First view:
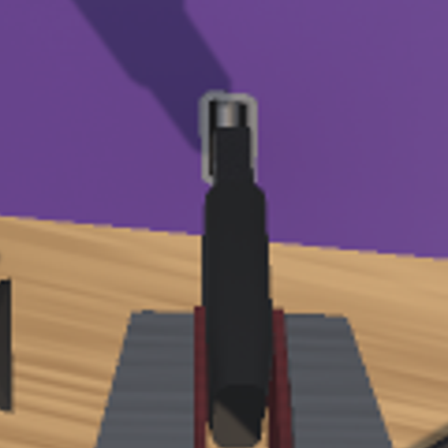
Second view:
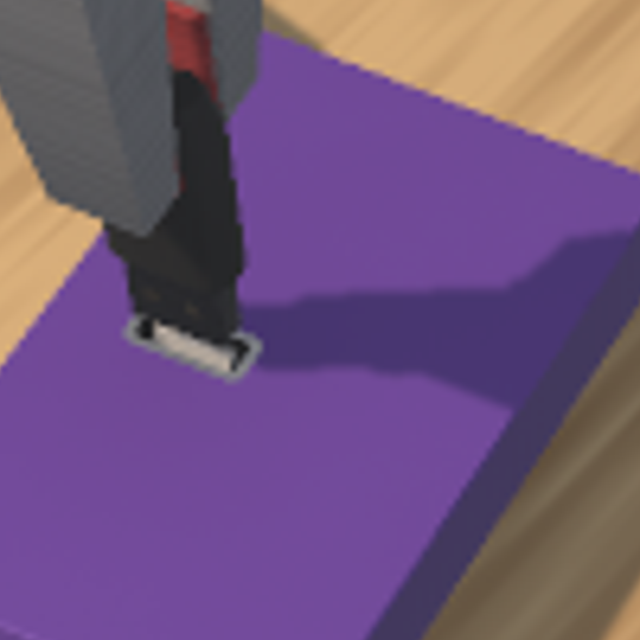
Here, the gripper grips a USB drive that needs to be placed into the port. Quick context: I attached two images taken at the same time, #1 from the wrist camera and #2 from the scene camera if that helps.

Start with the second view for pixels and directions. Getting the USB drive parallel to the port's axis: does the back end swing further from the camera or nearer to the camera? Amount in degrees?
7° further

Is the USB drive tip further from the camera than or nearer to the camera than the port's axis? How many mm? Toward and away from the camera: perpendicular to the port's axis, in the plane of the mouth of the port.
1 mm nearer

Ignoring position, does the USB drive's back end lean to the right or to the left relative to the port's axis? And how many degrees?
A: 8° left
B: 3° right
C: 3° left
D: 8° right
A

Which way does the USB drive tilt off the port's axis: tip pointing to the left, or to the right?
right

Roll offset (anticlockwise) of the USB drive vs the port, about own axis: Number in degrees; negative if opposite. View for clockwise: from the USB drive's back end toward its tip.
-3

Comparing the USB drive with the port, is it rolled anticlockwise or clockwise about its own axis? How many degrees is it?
3° clockwise

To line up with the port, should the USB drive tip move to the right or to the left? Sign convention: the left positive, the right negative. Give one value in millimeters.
-1

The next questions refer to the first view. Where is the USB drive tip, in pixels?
(230, 162)

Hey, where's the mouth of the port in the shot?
(228, 141)

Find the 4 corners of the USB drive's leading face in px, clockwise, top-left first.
(215, 125), (251, 126), (244, 196), (211, 195)

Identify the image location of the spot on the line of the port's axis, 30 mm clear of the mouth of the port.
(190, 292)

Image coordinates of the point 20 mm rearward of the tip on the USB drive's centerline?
(234, 272)

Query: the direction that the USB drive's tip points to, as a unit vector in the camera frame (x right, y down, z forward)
[0.00, -0.79, 0.61]

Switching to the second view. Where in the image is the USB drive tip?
(187, 319)

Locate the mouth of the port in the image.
(192, 339)

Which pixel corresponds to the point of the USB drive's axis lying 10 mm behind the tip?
(178, 264)

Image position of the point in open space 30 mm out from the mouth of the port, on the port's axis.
(207, 148)

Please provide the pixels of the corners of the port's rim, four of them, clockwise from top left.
(152, 305), (253, 345), (232, 374), (131, 334)

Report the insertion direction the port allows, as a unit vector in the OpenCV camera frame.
[-0.02, 0.67, 0.74]

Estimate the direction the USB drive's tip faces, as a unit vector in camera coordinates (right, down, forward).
[0.13, 0.58, 0.81]

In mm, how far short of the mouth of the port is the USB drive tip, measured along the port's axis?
4 mm

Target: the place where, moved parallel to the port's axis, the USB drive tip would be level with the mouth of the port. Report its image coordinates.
(185, 343)

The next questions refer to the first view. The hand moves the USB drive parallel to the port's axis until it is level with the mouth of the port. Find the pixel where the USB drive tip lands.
(235, 144)
